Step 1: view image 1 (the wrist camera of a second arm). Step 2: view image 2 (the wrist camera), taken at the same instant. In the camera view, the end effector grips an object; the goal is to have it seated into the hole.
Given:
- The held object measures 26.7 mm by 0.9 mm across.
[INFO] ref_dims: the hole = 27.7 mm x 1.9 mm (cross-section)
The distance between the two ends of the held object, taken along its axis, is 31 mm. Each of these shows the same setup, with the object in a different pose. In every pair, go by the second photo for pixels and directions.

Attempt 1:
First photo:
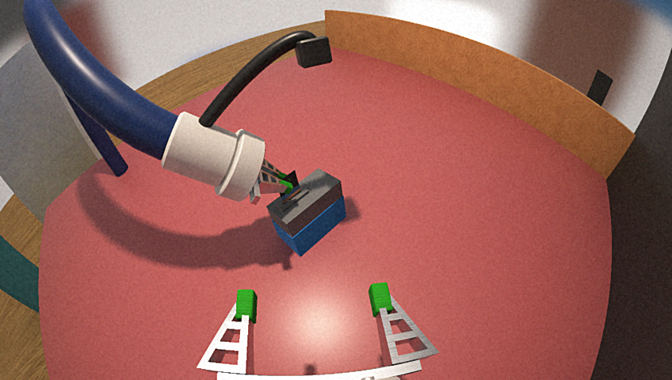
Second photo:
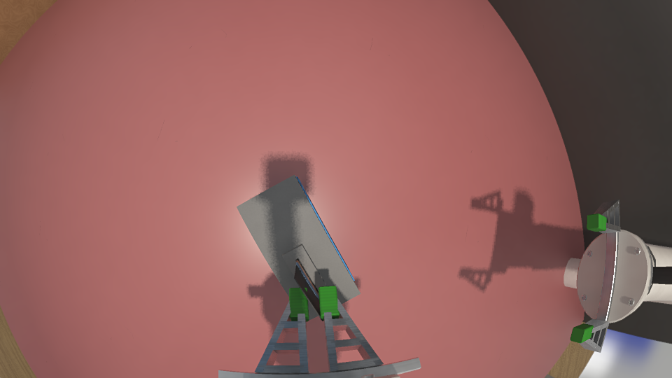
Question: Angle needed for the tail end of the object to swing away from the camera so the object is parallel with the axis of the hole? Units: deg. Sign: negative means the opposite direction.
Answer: 0
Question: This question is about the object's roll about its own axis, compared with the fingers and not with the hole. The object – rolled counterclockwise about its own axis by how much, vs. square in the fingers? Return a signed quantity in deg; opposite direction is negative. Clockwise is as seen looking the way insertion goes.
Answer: +26
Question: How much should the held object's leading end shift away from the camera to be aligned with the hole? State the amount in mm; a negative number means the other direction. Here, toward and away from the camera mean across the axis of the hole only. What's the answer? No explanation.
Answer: 0.0
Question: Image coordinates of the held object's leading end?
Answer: (308, 278)
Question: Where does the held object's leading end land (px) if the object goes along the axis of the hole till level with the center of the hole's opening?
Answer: (308, 278)

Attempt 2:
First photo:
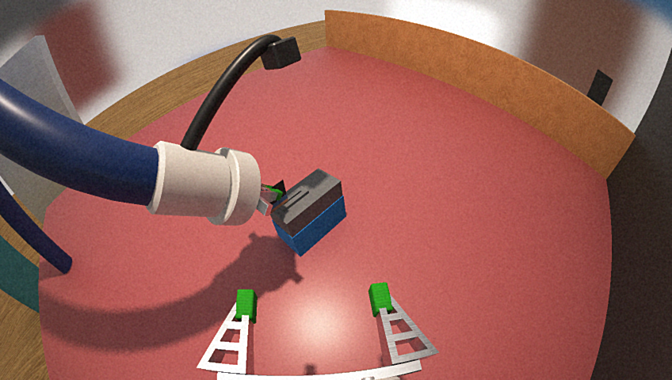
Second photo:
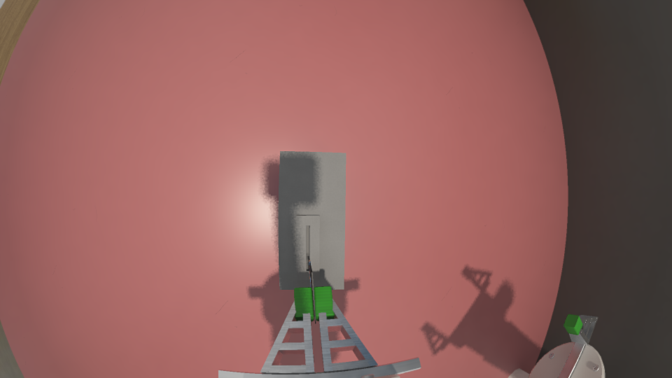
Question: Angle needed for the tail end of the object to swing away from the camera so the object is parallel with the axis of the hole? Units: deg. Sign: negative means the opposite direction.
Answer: +4
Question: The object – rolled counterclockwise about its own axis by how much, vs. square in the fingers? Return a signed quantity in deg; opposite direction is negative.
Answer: 0
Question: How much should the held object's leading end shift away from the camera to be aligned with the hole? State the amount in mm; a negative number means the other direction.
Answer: -19.9
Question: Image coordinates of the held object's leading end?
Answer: (310, 281)
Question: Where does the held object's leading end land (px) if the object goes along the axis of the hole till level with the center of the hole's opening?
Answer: (310, 280)
